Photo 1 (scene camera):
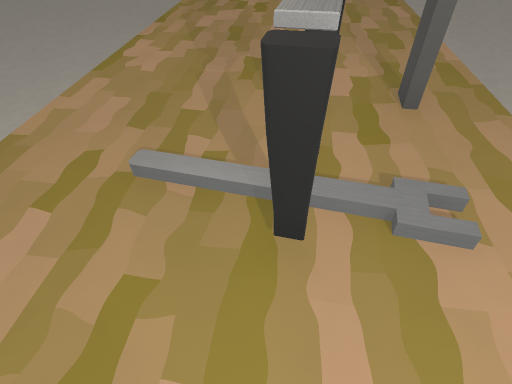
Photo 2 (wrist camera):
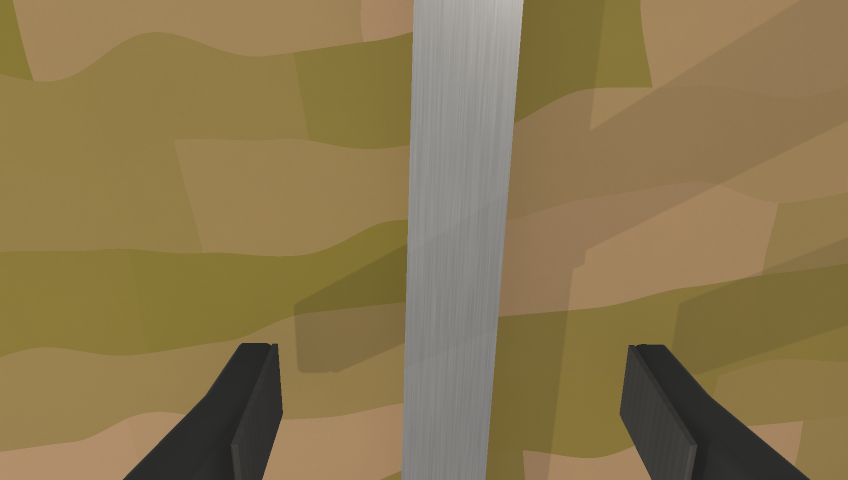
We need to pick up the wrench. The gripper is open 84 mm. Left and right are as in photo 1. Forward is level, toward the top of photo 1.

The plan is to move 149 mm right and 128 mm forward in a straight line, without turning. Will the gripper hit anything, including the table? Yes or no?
Yes
